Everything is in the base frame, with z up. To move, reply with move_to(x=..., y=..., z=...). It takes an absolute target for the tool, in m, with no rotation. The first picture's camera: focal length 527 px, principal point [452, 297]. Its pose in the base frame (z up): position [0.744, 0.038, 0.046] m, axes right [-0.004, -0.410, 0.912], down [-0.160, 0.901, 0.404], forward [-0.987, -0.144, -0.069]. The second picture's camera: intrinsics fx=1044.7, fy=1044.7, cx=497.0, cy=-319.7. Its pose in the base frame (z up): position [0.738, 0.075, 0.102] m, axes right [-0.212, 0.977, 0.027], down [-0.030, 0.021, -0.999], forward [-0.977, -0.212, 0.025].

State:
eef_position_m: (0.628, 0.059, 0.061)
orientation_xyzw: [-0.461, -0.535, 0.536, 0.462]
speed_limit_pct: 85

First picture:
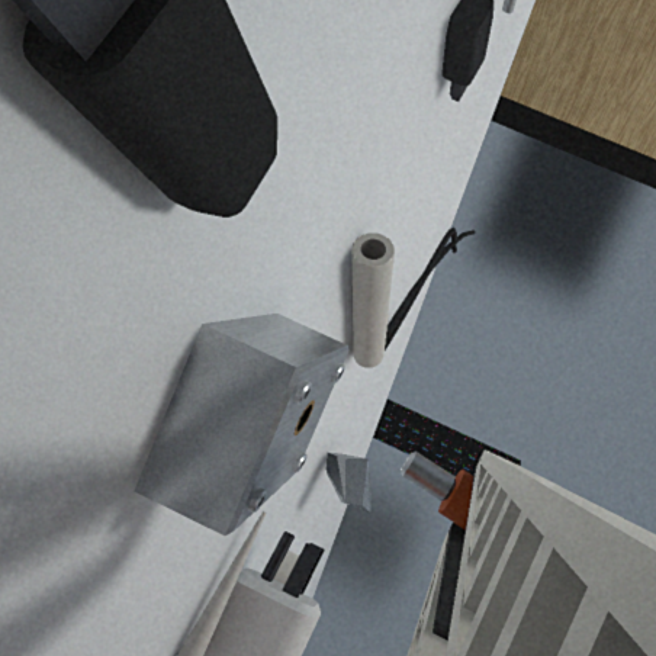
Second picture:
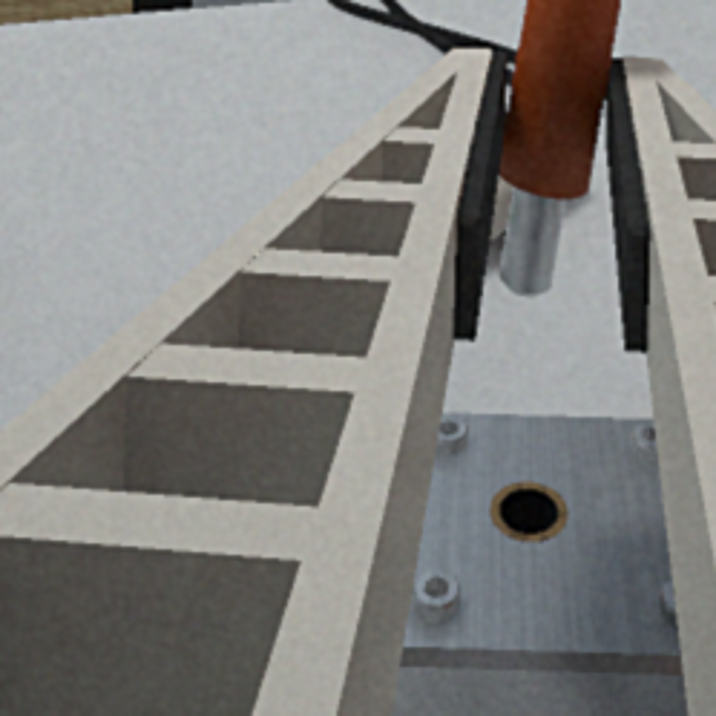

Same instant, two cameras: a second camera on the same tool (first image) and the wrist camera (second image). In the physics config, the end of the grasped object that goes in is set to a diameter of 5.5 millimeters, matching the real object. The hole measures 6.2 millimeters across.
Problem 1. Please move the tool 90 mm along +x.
move_to(x=0.718, y=0.059, z=0.061)
